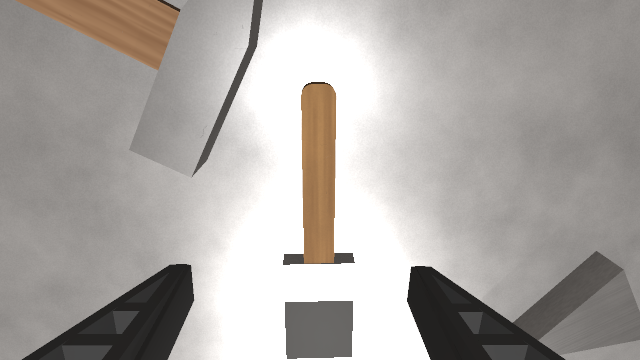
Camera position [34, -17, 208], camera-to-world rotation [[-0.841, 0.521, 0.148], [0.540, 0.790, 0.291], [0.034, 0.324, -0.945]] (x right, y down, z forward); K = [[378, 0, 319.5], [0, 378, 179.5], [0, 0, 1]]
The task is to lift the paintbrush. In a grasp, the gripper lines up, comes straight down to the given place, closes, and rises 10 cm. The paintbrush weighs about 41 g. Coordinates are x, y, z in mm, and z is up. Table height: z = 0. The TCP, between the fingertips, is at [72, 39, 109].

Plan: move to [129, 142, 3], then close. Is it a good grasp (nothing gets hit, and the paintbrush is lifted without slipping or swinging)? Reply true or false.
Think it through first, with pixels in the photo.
Open fingertips: [268, 341] and [366, 341]
Their height above the table: 3 mm
Way in: clear.
The fingers overlap it by 9 mm from their tips.
Width at the pads: 42 mm
Once gripped, the pads press on it head-on.
Weight: about 41 g
Center of mass: [318, 258], 67 mm horizontally from the middle of where it's gripped
The pads can hold that.
Answer: true

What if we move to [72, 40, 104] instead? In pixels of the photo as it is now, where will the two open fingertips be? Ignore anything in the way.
[200, 276] and [408, 277]
